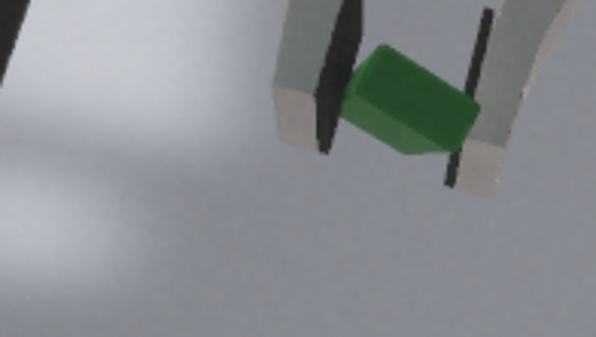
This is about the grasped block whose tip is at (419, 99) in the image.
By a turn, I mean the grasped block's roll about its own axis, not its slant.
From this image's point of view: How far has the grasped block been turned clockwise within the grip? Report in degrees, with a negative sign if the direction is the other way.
+16
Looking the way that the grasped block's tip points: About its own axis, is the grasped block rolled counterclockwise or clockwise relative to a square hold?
Counterclockwise
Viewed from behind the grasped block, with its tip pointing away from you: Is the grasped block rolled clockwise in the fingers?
No
